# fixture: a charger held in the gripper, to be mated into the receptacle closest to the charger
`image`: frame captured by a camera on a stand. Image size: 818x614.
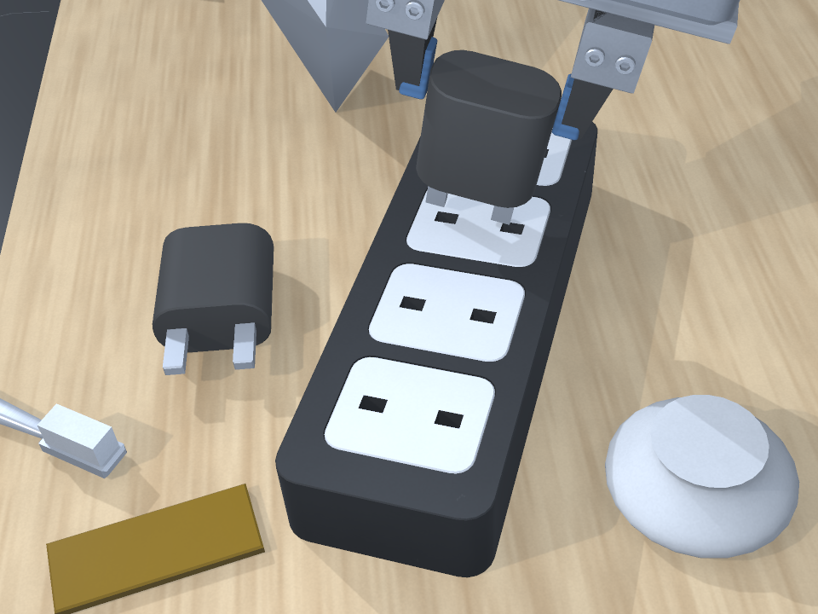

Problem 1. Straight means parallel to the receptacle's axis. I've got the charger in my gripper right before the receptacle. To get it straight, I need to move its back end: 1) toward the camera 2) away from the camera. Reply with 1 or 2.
2

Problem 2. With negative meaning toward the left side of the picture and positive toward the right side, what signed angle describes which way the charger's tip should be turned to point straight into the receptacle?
+9°

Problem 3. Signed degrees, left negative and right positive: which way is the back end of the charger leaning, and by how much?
+9°

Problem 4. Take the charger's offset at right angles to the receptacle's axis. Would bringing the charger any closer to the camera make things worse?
No

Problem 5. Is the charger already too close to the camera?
No

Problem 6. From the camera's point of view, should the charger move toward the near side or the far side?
Toward the near side.

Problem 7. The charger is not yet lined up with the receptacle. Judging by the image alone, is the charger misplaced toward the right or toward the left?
Toward the left

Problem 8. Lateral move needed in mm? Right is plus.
3 mm
